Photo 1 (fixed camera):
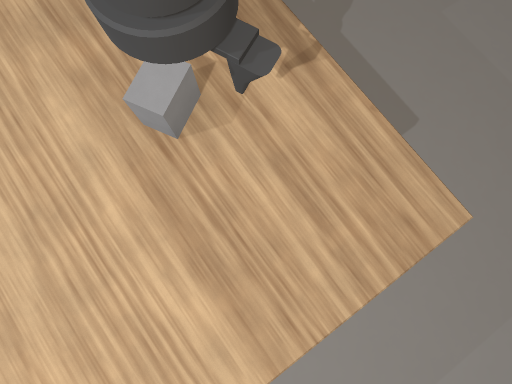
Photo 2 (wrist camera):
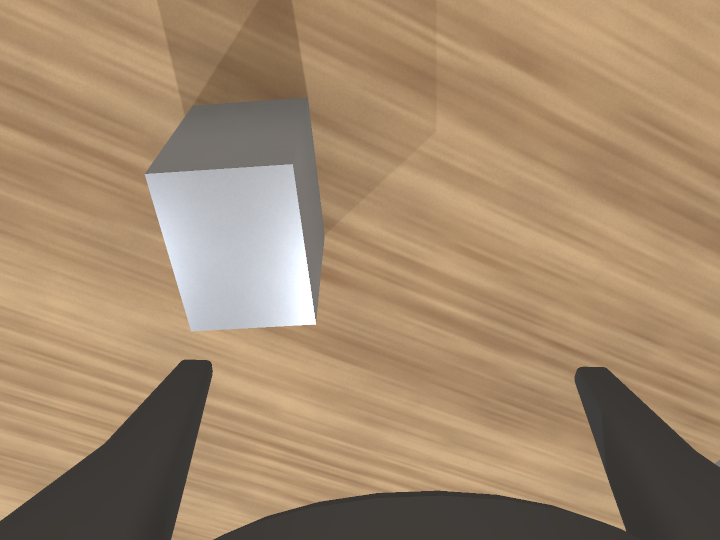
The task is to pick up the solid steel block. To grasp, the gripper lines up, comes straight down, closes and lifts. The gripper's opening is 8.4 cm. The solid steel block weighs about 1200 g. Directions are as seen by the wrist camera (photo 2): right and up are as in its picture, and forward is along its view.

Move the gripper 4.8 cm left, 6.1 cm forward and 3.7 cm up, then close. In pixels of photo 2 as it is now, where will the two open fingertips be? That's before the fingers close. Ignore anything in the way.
[113, 226] and [366, 231]

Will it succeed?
Yes

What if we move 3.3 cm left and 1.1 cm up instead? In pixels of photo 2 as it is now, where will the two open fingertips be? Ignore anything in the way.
[69, 321] and [434, 327]

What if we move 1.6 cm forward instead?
[227, 357] and [553, 363]

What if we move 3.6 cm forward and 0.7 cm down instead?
[242, 369] and [530, 374]

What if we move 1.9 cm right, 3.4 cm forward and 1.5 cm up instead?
[308, 294] and [600, 300]

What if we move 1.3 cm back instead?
[197, 377] and [597, 384]

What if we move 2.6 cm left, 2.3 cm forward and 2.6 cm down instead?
[135, 451] and [446, 456]

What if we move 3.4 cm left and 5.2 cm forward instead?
[145, 340] and [410, 345]
